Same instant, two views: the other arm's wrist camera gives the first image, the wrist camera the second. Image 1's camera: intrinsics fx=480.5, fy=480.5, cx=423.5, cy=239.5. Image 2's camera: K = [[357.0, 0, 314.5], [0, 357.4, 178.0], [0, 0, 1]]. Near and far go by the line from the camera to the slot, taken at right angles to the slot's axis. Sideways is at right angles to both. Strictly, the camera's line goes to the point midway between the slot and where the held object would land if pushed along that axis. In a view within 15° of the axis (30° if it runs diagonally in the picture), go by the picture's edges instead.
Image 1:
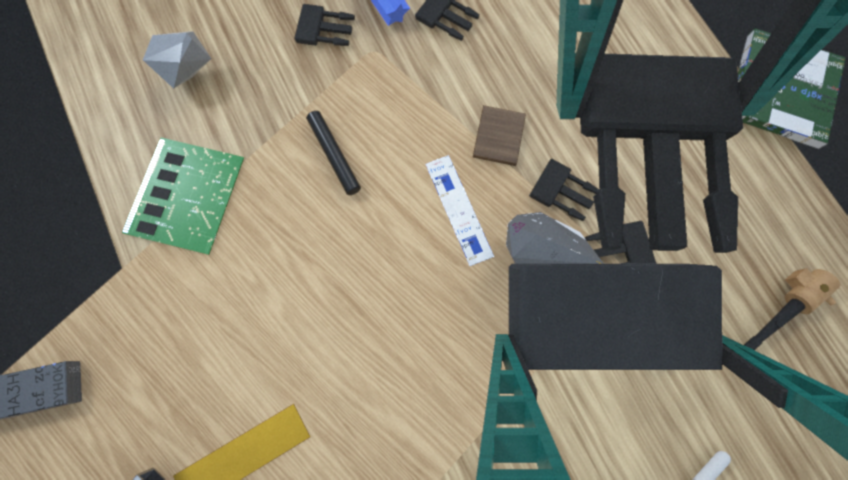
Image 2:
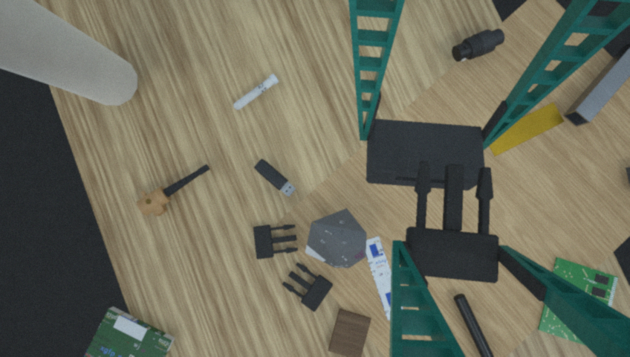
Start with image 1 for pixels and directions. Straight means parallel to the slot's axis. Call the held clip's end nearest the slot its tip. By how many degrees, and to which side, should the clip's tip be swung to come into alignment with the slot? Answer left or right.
3 degrees, left
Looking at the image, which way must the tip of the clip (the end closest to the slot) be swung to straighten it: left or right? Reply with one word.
left
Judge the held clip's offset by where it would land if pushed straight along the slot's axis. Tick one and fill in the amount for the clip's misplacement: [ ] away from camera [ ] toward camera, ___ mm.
Toward camera, 30 mm
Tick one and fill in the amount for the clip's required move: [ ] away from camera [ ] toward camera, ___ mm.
Away from camera, 30 mm
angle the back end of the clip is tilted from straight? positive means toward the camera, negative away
-10°
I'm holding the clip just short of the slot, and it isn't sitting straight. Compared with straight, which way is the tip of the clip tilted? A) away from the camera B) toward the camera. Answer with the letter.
B
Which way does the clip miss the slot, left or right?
right
